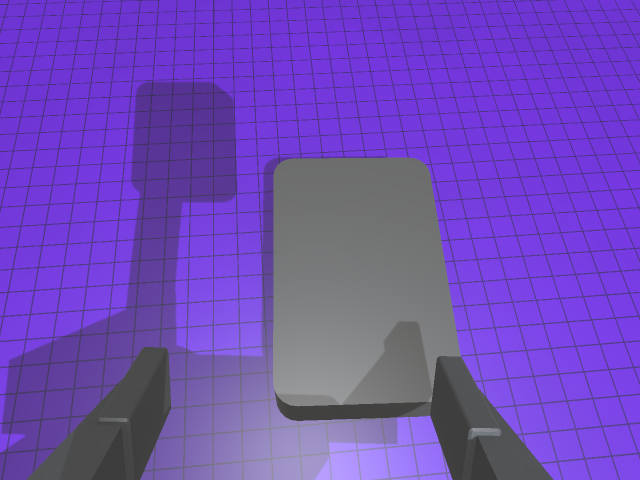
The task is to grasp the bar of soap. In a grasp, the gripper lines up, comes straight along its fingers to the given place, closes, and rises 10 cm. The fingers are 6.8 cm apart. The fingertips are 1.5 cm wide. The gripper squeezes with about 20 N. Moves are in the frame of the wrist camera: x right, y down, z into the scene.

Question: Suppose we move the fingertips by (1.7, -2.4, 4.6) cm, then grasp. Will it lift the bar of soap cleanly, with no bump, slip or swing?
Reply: Yes.
